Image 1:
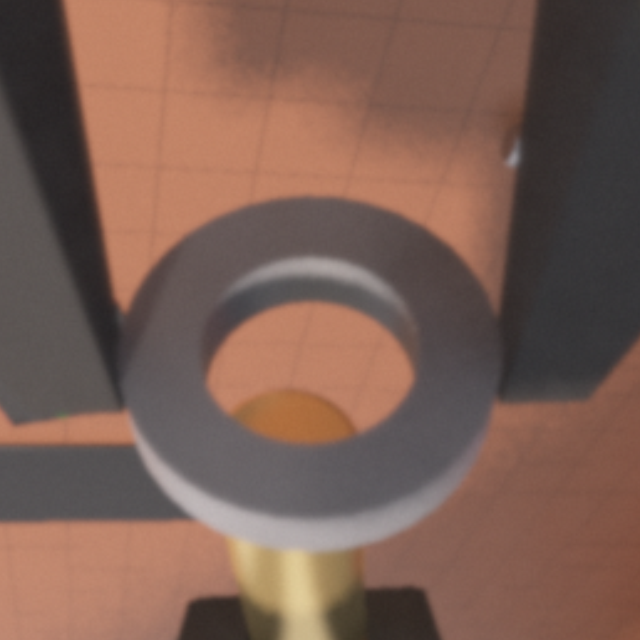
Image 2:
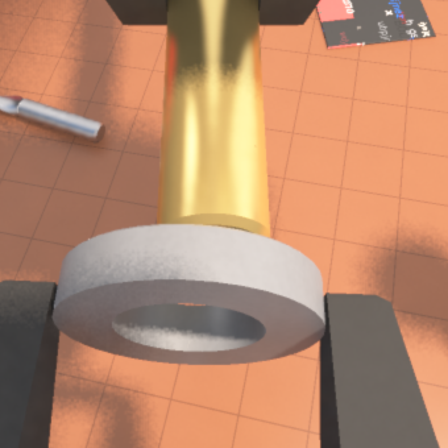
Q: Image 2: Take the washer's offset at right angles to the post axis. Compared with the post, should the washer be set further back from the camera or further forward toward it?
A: Further forward

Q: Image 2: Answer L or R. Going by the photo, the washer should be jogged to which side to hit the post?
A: R

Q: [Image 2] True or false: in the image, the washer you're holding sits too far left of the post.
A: True

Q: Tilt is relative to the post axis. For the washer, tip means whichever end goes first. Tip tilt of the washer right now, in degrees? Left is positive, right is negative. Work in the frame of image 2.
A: -2°

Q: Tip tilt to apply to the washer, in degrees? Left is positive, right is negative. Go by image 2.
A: +2°

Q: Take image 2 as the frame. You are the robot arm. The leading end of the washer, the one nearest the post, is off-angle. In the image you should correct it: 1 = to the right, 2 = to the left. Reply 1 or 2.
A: 2
